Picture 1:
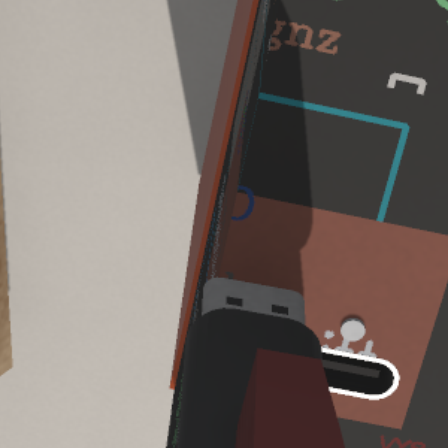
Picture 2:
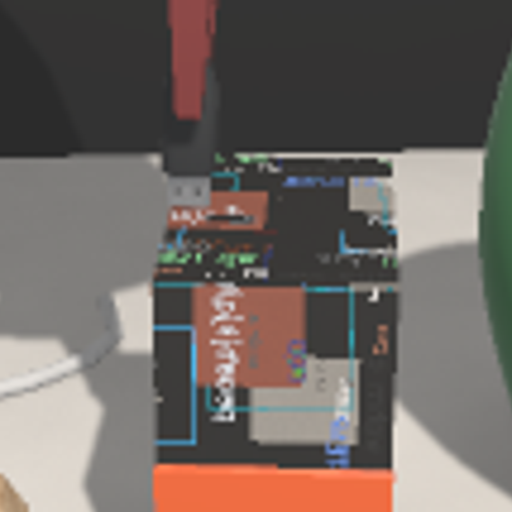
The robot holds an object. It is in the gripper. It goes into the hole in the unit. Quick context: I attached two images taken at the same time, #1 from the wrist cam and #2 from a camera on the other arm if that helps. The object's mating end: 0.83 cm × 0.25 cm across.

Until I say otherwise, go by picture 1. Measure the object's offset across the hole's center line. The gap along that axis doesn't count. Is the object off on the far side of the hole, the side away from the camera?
No
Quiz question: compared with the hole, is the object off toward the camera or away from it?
Toward it
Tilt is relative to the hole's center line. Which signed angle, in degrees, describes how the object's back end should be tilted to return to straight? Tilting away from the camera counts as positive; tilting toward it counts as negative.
-2°
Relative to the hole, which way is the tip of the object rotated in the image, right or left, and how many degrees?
Left, 2 degrees
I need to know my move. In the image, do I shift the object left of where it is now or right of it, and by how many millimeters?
Right of it, 7.3 mm
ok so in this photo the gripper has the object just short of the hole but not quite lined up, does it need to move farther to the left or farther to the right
farther to the right
